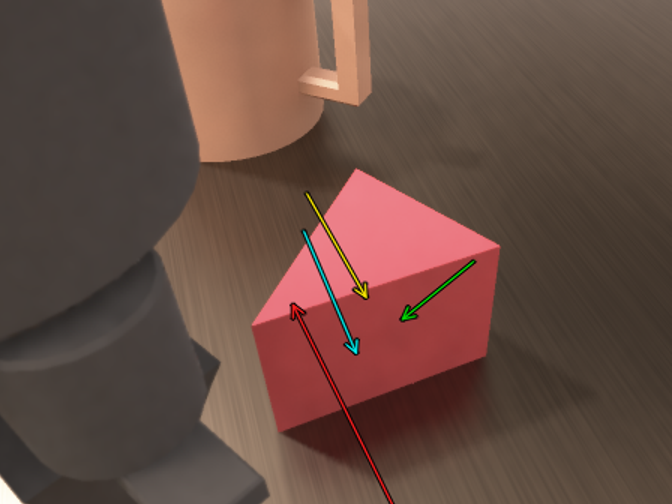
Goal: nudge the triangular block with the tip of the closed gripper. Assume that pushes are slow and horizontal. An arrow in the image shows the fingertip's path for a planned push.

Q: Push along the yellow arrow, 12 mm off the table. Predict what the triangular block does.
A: It slides, and turns clockwise by about 25° (seen from above).
